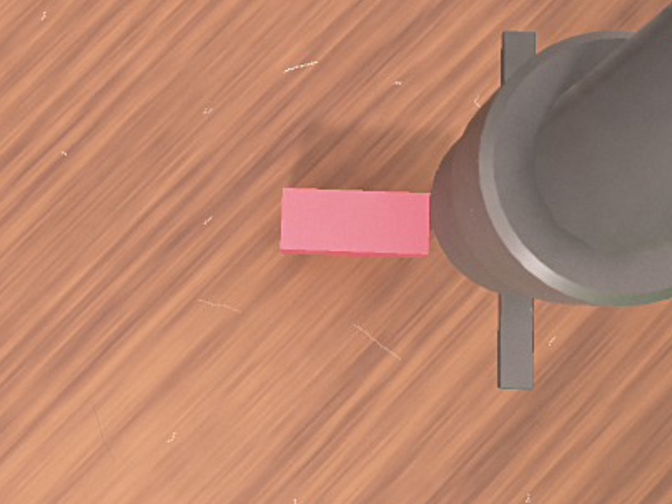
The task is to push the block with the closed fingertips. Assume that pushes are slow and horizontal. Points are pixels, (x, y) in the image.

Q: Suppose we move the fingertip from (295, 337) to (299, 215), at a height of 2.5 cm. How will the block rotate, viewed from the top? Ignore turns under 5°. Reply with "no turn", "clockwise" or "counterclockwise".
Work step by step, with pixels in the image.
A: In the image, it goes mostly up.
The center of mass is at (352, 224).
The push's line passes left of the center of mass.
Pushing up, left of the center of mass, turns it clockwise.
Answer: clockwise
